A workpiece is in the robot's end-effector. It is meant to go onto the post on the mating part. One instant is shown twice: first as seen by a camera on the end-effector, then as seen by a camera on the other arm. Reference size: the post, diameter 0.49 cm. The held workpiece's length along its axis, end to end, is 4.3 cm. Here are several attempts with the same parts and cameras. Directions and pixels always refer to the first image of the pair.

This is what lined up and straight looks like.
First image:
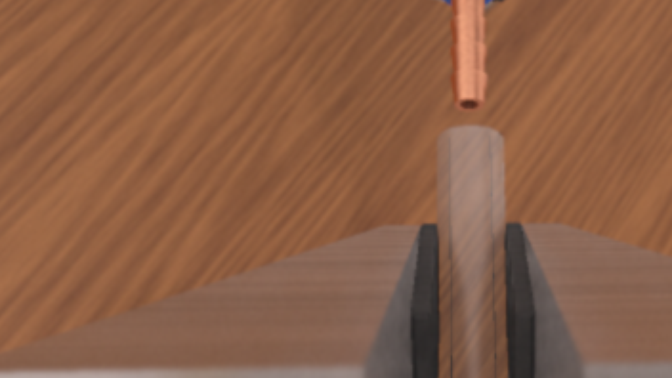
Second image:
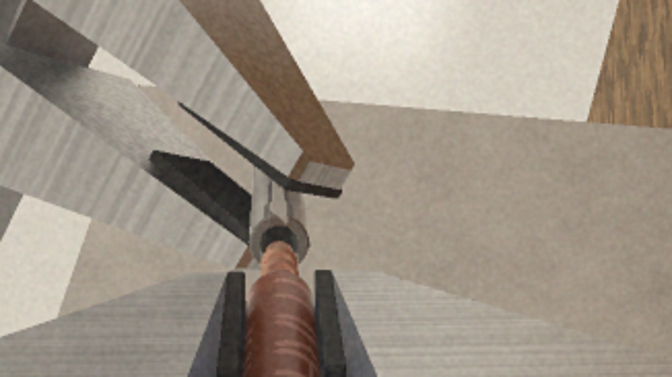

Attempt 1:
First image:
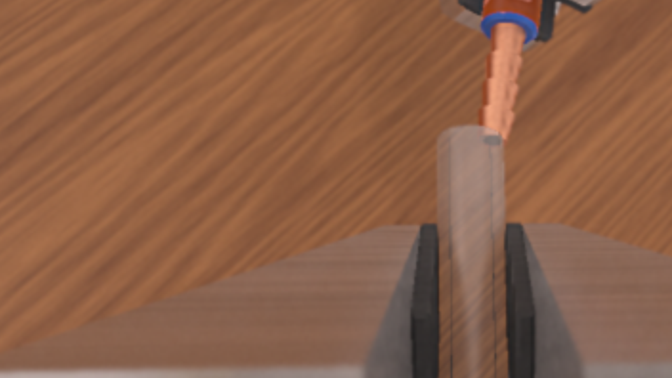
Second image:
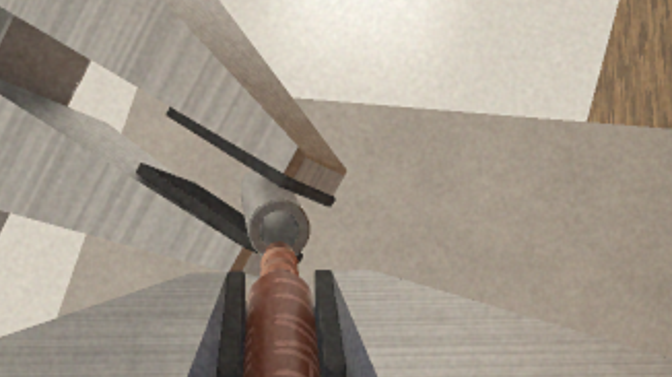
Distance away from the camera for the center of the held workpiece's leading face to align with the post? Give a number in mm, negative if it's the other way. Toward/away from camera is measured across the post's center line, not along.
1.4
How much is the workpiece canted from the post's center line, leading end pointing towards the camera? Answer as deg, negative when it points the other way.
1
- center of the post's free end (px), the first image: (492, 141)

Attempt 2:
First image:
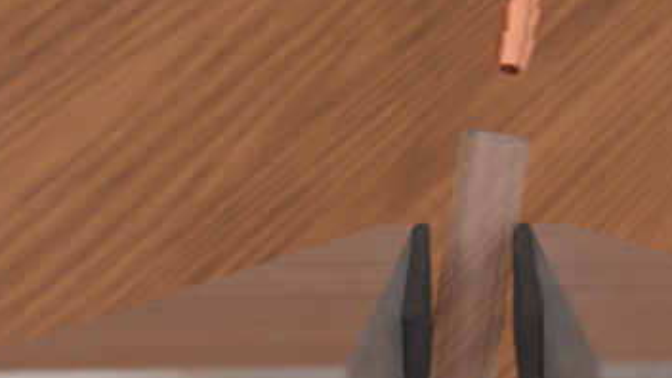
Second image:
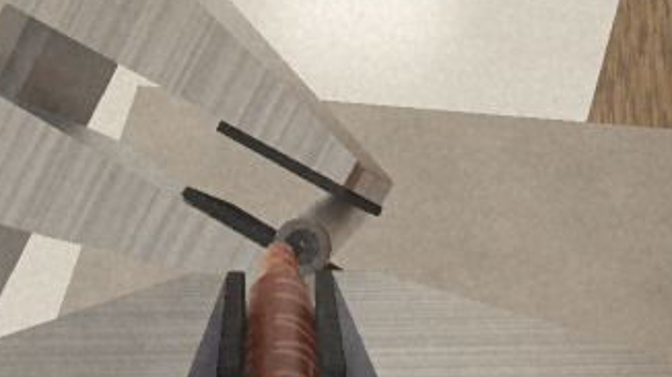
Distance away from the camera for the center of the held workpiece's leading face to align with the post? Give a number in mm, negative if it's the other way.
-3.5
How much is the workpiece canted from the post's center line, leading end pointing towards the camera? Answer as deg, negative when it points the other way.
15
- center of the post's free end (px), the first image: (510, 70)

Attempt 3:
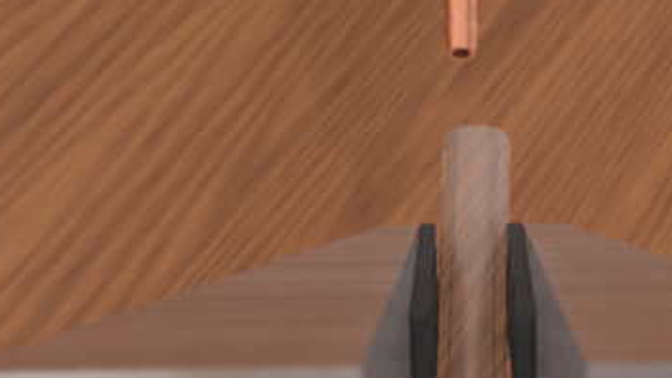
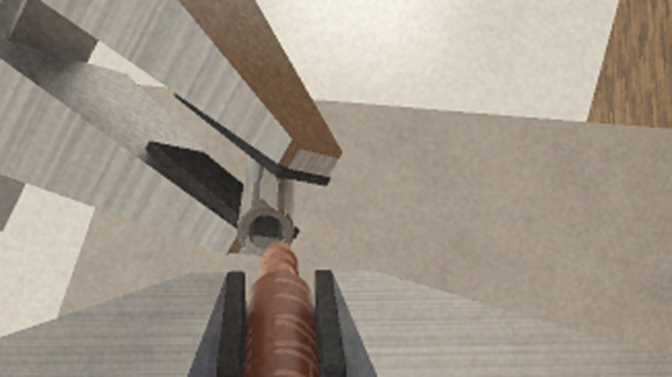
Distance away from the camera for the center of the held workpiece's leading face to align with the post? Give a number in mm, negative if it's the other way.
1.1
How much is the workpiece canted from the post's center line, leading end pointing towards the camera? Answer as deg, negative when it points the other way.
0
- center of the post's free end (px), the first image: (461, 53)

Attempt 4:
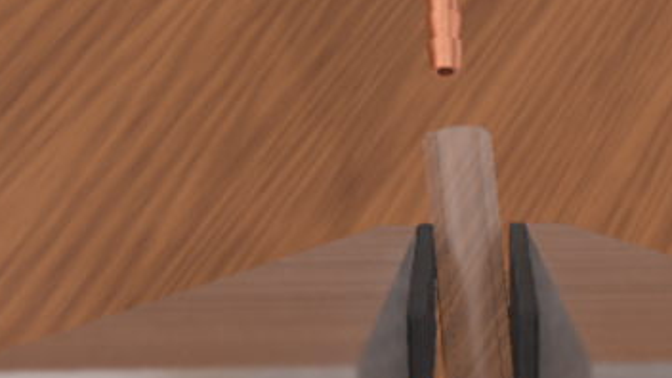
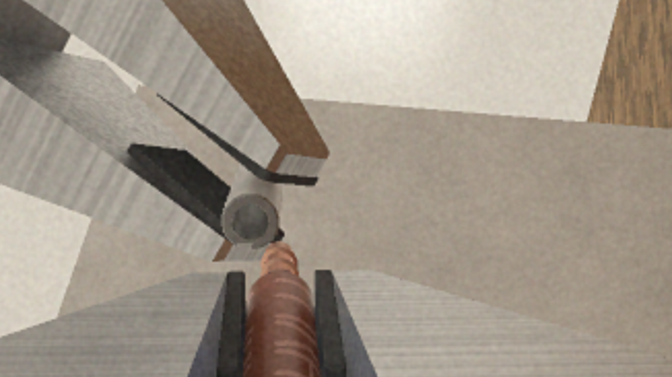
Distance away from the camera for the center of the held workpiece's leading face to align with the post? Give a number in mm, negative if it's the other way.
4.1
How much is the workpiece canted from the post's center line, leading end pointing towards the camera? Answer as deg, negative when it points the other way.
4
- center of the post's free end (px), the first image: (445, 71)

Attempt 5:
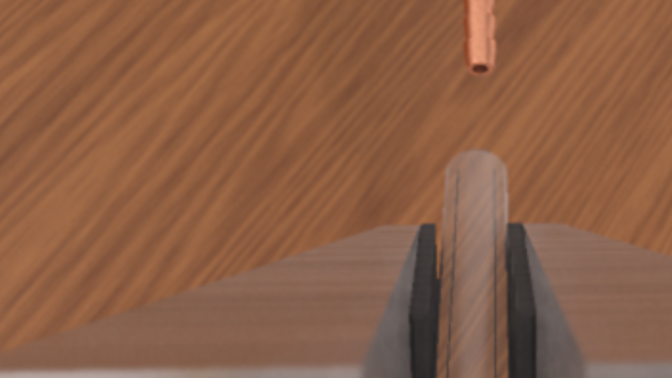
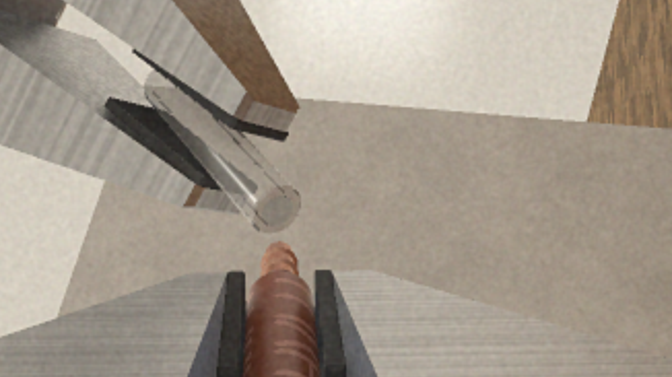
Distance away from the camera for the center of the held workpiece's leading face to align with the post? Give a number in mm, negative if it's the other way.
0.7
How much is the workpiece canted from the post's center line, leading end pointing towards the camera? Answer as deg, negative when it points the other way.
-32
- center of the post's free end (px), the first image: (480, 69)
